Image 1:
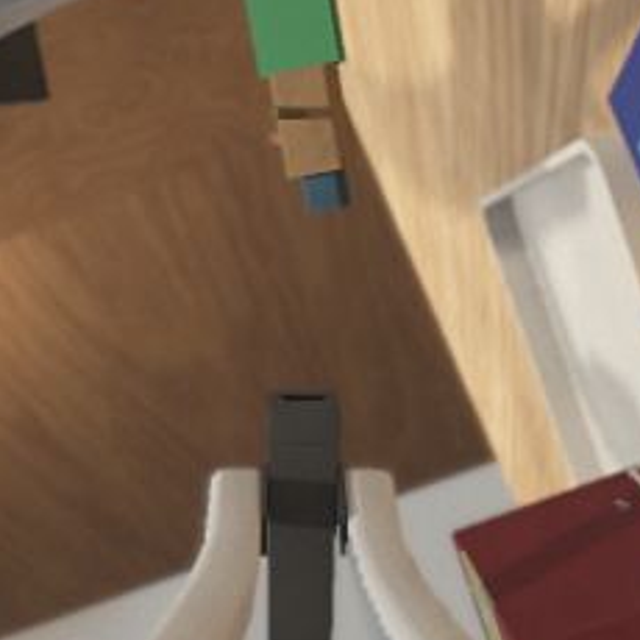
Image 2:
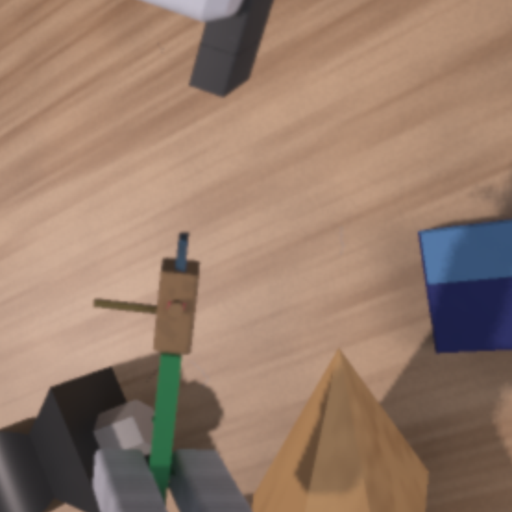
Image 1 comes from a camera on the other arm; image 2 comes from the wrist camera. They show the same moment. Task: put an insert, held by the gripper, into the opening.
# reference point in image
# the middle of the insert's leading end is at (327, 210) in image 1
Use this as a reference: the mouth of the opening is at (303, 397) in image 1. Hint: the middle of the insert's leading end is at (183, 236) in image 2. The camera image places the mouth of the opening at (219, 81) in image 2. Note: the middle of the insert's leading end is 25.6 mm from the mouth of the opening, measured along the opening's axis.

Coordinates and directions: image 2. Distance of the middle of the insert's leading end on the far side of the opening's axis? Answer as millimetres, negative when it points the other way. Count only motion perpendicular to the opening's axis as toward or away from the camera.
2.4

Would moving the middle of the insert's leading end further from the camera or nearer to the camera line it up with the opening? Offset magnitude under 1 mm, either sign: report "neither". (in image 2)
Nearer
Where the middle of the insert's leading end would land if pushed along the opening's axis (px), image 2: (231, 77)
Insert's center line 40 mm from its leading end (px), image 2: (159, 470)
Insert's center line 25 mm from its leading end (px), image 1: (292, 7)
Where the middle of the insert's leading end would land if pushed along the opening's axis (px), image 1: (323, 396)
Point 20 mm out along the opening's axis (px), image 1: (306, 254)

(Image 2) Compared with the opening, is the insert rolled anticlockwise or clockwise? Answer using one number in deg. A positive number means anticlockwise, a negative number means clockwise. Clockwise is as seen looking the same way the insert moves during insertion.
-20

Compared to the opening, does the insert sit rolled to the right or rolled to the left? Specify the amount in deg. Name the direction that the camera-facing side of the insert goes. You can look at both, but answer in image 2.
Right, 20 degrees
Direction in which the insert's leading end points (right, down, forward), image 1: [0.18, 0.97, 0.17]
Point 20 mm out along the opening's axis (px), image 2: (182, 209)

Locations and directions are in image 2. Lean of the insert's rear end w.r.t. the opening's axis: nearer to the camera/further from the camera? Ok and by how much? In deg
Nearer, 14 degrees

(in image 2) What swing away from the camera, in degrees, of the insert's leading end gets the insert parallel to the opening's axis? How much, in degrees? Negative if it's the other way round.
-14

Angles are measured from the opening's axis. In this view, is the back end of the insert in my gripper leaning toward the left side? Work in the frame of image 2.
No

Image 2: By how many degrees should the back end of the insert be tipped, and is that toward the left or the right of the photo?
10°, toward the left.
